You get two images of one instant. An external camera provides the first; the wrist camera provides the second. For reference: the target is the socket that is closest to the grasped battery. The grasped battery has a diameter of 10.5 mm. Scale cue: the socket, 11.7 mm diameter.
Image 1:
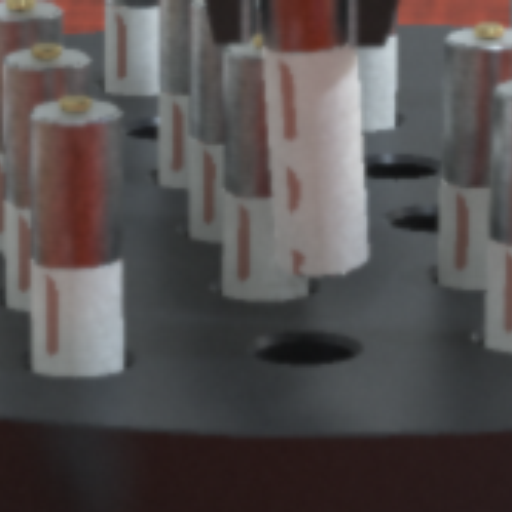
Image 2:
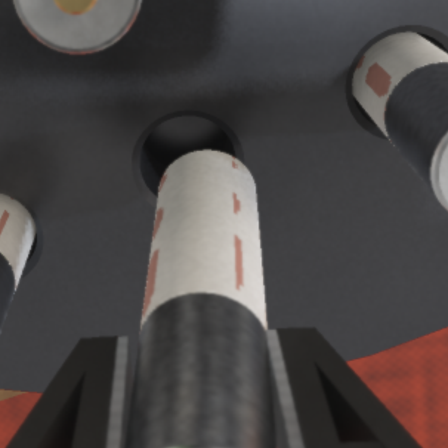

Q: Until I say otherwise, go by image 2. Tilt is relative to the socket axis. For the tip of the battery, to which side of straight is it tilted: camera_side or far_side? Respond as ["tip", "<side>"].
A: ["tip", "camera_side"]

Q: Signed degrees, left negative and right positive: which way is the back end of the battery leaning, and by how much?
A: -3.7°

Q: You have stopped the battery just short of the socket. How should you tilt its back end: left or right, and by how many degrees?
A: Right, 3.7°

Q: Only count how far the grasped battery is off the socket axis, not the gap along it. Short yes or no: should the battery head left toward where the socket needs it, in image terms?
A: Yes

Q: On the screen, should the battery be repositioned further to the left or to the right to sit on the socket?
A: It should be repositioned further to the left.
